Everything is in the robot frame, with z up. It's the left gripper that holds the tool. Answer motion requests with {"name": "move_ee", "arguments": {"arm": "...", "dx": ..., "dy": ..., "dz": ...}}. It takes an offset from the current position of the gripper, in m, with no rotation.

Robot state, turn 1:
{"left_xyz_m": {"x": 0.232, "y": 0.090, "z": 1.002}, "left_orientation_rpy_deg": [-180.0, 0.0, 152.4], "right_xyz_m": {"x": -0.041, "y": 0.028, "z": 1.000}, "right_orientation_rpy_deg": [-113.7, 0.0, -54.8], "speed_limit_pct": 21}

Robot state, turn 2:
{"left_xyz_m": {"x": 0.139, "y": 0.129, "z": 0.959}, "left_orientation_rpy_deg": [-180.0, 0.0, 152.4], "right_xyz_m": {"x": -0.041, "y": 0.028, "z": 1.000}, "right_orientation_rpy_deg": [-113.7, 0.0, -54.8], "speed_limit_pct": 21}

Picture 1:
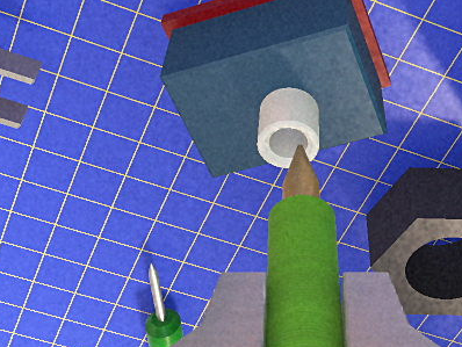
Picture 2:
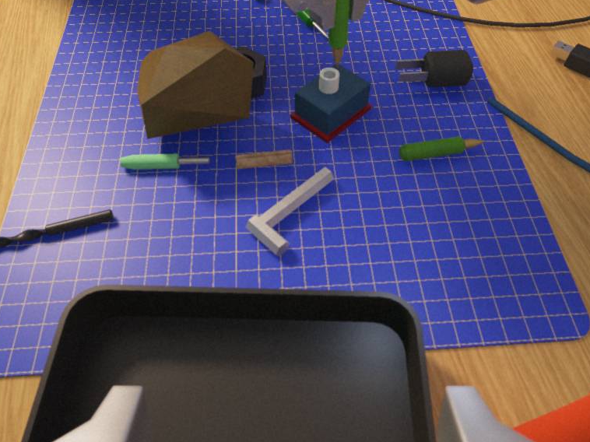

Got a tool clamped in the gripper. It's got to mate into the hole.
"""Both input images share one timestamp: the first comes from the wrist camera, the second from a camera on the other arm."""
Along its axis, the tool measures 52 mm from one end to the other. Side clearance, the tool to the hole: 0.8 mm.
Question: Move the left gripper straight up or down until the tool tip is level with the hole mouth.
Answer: {"name": "move_ee", "arguments": {"arm": "left", "dx": 0.000, "dy": 0.000, "dz": -0.013}}
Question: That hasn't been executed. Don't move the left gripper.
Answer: {"name": "move_ee", "arguments": {"arm": "left", "dx": 0.000, "dy": 0.000, "dz": 0.000}}
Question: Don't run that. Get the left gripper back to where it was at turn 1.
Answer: {"name": "move_ee", "arguments": {"arm": "left", "dx": 0.093, "dy": -0.039, "dz": 0.043}}
